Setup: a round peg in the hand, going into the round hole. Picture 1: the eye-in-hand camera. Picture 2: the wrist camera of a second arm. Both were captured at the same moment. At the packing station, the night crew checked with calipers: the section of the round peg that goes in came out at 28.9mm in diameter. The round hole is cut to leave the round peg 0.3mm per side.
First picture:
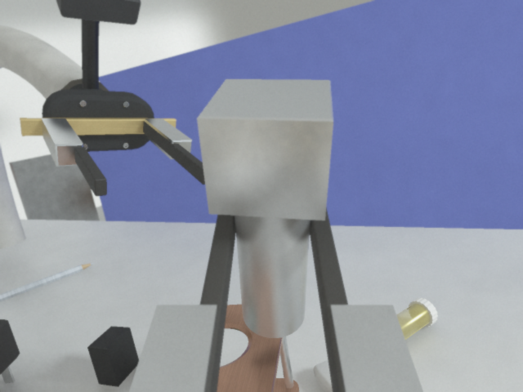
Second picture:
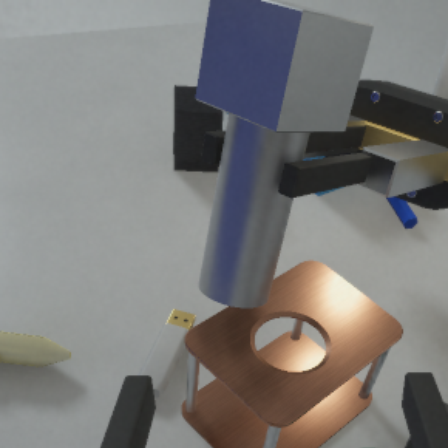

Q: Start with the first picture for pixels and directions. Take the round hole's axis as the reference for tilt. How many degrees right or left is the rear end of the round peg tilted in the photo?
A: 4° right.
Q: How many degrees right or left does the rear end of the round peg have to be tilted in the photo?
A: 4° left.
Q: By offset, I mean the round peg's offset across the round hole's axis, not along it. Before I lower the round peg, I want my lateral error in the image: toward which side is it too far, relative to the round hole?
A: The right.
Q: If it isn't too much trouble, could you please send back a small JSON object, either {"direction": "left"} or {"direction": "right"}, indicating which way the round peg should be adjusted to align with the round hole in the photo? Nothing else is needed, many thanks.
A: {"direction": "left"}
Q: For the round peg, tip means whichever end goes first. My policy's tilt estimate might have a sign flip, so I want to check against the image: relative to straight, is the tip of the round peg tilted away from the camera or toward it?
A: The tip is tilted away from the camera.
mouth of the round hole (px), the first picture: x=216, y=344
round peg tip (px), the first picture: x=273, y=311
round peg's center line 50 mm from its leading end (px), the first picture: x=272, y=225
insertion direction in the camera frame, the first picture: [0.16, 0.96, 0.24]
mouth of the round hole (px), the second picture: x=290, y=341
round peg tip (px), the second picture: x=233, y=290
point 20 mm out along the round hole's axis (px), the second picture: x=299, y=307
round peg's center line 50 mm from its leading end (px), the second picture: x=260, y=166
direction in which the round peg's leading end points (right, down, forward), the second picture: [-0.21, 0.83, 0.52]
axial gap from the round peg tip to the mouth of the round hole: 11.3 mm
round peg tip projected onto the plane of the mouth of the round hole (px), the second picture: x=231, y=310
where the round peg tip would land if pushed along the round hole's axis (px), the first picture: x=277, y=332
